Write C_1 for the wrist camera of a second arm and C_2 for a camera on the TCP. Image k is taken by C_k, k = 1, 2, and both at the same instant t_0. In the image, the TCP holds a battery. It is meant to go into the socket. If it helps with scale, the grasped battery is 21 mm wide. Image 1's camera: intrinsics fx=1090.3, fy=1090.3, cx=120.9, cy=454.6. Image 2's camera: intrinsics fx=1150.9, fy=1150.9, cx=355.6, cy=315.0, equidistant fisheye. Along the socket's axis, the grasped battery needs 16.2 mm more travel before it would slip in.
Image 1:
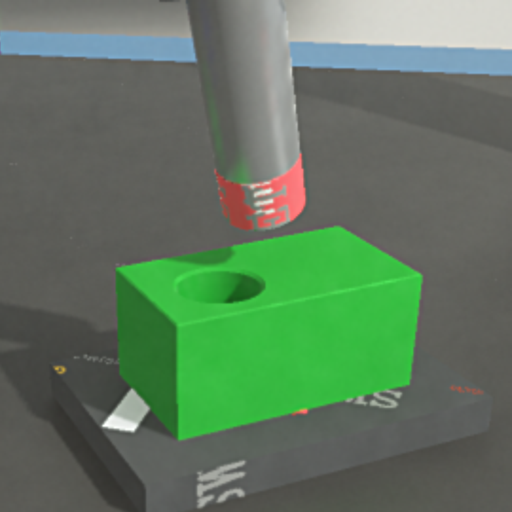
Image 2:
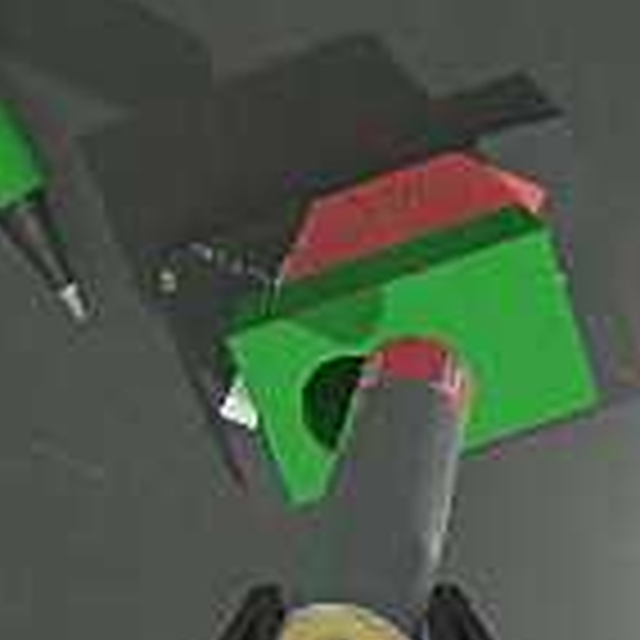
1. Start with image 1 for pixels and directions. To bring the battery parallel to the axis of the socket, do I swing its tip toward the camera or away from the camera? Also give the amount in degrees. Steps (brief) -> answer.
If it were straight, the battery would be seen about 71° from end-on
It's seen about 53° from end-on
Its tail end leans 71 - 53 = 18° toward the camera, so its tip points away from the camera
Answer: 18° toward
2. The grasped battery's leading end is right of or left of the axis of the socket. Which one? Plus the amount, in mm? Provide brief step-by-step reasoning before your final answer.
Tip at (263, 205), socket at (219, 284)
Gap along the axis ≈ 16.2 mm
Pushed straight in, it lands at (261, 265)
Its miss has a component of 41.8 px right
Scale that way ≈ 3.9 px/mm
Offset = 41.8 / 3.9 = 10.7 mm
Answer: 10.7 mm right
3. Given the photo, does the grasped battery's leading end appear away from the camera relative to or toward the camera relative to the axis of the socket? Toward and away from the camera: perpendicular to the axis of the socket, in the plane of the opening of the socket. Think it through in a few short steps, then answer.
Image 1: tip at (263, 205), socket at (219, 284)
Image 2: tip at (416, 379), socket at (352, 406)
Let g be the gap along the axis, d the offset away from image 1's camera, and s the offset to the right in image 1
s ≈ 10.7 mm
In image 1 it looks 19.9 mm out along the axis: 0.92 g + 0.39 d - 0.01 s = 19.9
In image 2 it looks -5.2 mm out along the axis: 0.34 g - 0.93 d + 0.12 s = -5.2
Solving: g = 16.3 mm, d = 12.9 mm
Answer: away
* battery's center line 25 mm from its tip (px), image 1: (251, 120)
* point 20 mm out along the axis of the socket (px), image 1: (220, 208)
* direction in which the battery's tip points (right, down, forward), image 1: [0.21, 0.64, 0.74]
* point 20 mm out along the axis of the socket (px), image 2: (351, 442)
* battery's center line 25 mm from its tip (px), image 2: (396, 462)
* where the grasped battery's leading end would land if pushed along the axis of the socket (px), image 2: (412, 354)
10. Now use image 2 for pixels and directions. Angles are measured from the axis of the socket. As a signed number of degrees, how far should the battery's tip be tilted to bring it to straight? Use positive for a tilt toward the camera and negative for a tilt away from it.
-16°
